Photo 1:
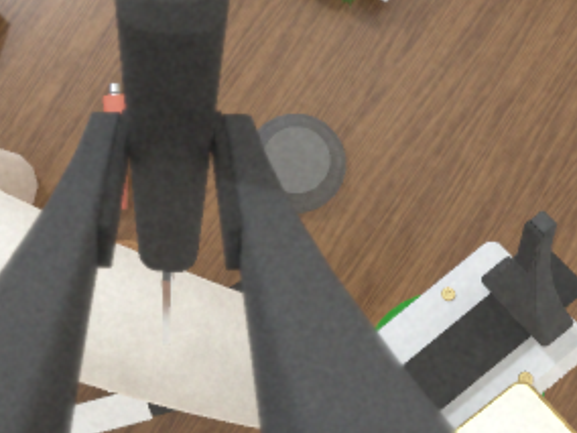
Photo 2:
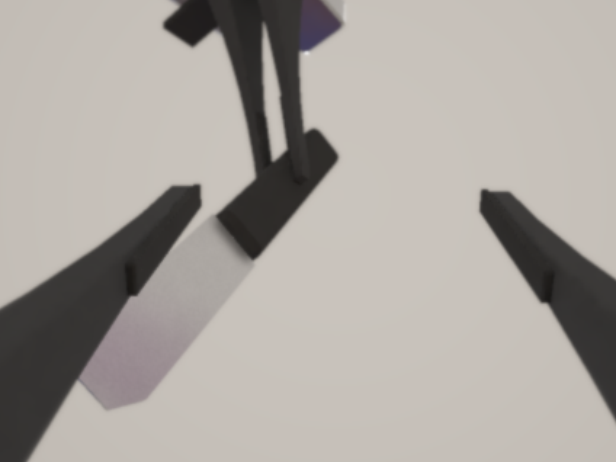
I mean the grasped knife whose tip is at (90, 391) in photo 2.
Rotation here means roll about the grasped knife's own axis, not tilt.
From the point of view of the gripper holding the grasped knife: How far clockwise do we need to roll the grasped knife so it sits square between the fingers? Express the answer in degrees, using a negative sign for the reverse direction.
-3
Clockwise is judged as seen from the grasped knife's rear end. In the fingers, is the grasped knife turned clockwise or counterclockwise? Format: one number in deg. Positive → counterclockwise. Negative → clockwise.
-3
